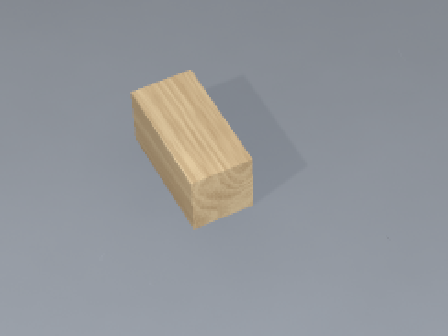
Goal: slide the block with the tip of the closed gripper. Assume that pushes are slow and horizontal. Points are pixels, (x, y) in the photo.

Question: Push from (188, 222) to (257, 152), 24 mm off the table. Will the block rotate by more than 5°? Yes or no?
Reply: Yes
